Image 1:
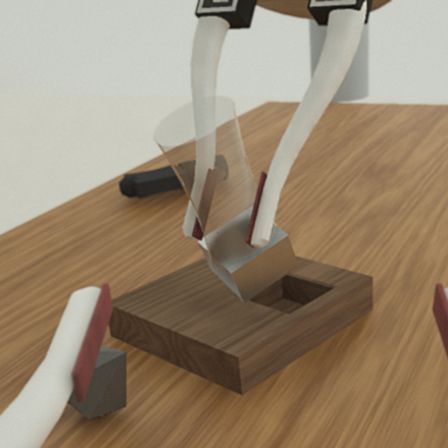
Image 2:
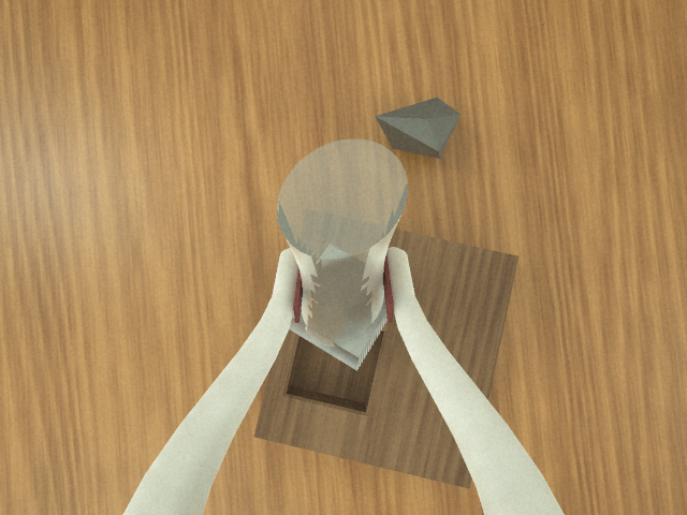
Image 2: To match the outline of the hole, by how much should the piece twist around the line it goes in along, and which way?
Anticlockwise, 18.6°.
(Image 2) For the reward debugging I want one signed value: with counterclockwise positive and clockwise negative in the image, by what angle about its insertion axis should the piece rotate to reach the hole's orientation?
18.6°
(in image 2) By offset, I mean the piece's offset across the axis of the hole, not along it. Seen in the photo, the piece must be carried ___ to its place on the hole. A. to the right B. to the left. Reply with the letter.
B
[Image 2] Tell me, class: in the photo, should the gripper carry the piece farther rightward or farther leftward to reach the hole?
It should carry it farther leftward.
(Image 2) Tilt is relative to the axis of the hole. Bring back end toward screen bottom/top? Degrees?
Toward screen bottom, 23.5°
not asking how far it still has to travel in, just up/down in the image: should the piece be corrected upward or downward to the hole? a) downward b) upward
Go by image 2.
a
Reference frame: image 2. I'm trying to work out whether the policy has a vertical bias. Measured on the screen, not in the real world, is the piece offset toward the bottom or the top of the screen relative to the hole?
Top
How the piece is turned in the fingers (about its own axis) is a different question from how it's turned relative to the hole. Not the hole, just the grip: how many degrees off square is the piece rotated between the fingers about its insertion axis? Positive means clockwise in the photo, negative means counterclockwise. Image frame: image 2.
31.7°
